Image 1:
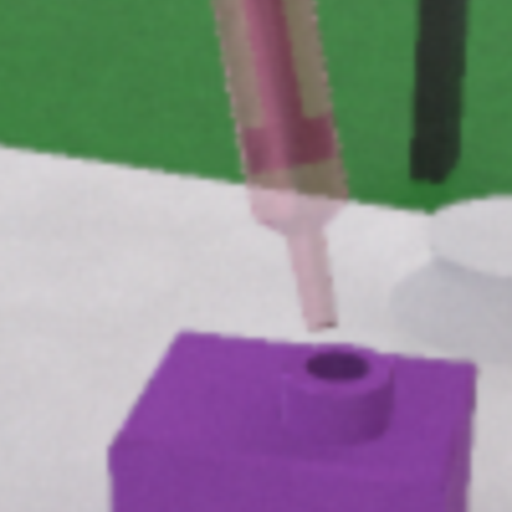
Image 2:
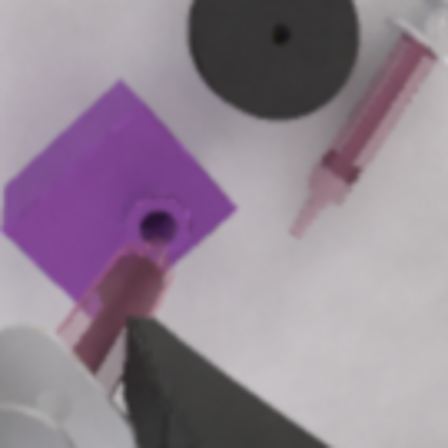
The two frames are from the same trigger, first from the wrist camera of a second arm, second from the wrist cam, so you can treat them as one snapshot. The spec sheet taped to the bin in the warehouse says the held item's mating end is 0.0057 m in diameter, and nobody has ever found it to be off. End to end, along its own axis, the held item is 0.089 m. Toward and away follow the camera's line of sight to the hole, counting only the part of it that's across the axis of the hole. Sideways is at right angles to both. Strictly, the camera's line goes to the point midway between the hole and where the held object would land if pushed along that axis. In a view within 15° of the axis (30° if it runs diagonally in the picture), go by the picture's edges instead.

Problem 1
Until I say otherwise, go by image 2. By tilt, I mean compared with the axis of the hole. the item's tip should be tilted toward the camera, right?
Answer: yes
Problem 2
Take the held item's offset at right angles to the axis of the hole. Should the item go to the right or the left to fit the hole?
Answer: It should go to the right.
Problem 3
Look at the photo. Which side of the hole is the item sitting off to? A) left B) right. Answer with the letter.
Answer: A
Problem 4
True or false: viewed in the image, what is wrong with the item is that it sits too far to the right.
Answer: False
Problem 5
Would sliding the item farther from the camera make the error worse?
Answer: Yes
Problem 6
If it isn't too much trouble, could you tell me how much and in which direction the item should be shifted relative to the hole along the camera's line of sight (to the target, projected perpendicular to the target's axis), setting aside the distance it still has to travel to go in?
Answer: 2 mm toward the camera
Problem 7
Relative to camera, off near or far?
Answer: Far
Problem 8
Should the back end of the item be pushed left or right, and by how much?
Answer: Right, 18.4°
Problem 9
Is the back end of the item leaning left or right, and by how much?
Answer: Left, 18.4°
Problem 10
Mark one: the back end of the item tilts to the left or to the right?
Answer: left
